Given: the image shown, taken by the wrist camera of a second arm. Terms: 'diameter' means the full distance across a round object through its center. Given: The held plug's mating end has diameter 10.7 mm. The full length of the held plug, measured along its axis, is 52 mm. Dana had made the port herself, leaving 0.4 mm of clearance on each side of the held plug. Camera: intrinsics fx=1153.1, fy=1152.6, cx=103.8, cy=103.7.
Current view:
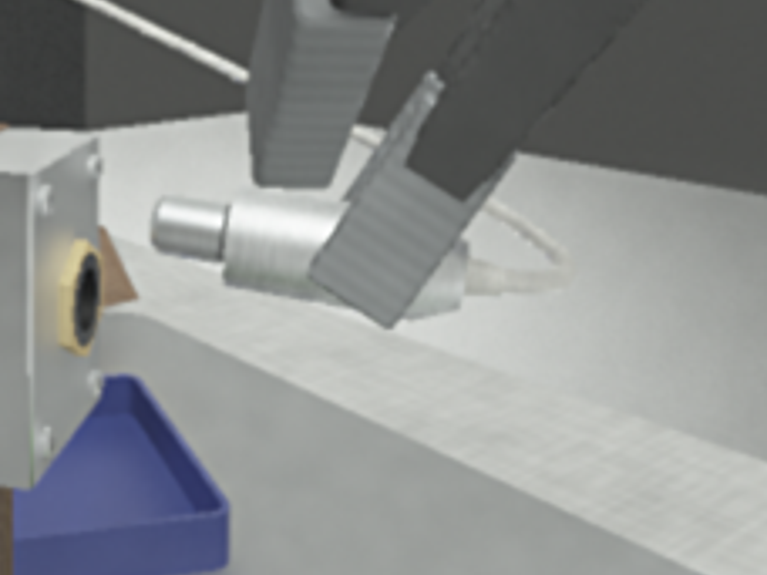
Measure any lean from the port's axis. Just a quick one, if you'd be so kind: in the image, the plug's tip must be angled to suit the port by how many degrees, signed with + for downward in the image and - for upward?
+5.5°

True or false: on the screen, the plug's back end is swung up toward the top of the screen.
False

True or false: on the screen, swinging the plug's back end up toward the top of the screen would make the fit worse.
False

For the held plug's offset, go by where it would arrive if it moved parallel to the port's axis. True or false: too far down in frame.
False

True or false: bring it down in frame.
True
